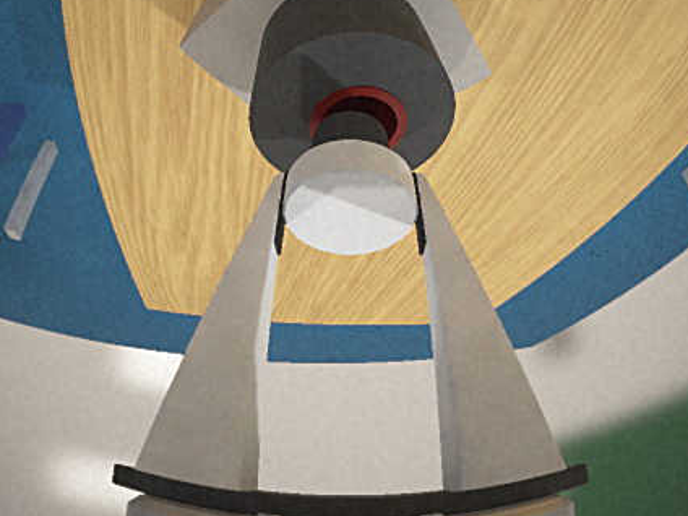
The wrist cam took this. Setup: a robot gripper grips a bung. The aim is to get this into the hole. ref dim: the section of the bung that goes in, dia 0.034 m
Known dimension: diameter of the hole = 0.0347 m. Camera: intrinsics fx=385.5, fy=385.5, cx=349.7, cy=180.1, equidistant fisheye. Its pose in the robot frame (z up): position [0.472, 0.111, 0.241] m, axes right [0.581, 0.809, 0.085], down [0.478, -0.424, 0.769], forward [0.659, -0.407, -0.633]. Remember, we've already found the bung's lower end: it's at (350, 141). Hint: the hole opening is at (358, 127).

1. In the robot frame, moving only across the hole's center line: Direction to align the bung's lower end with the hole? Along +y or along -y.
+y
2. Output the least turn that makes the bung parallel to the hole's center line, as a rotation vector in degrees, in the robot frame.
[-1, 7, 0]
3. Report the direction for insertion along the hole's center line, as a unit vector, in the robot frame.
[0.00, 0.00, -1.00]
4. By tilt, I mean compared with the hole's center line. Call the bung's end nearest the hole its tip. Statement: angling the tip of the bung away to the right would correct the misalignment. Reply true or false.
false
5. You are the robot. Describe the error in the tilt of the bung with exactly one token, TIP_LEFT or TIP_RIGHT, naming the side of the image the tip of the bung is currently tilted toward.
TIP_RIGHT
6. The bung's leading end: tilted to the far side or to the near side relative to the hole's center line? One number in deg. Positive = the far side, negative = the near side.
5
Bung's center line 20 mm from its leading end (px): (350, 174)
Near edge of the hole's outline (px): (354, 96)
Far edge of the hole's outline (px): (361, 153)
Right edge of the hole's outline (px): (397, 122)
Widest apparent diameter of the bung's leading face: 74 px
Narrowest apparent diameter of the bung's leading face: 57 px
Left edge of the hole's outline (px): (319, 132)
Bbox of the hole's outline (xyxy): [318, 95, 397, 154]
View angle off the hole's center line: 43°
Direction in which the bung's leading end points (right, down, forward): [0.00, -0.72, 0.70]
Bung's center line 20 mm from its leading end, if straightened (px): (354, 177)
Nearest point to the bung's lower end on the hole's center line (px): (360, 139)
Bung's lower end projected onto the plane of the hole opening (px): (348, 128)
